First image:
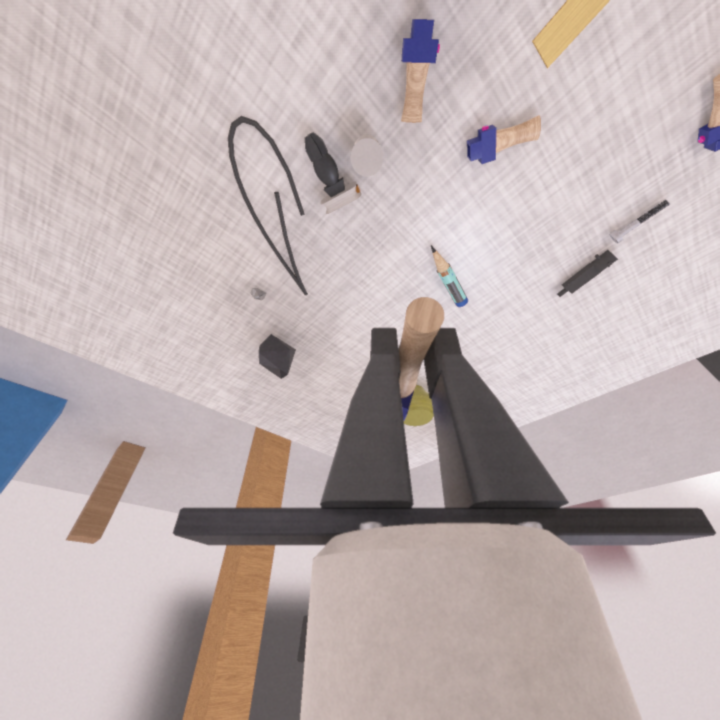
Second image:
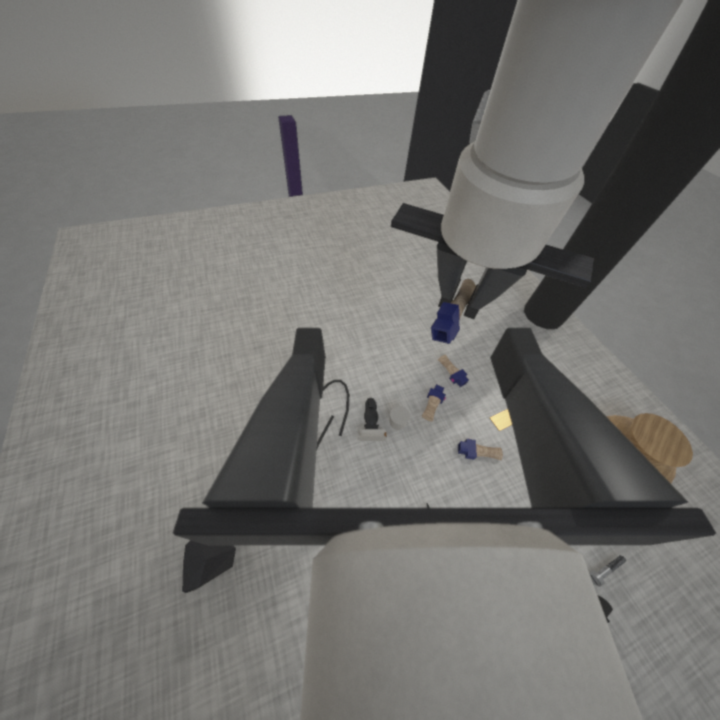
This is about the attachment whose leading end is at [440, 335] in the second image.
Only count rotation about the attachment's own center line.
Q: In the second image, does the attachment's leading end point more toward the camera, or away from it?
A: Toward
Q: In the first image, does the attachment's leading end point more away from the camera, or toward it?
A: Away
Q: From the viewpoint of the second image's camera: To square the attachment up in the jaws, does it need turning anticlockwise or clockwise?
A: Clockwise
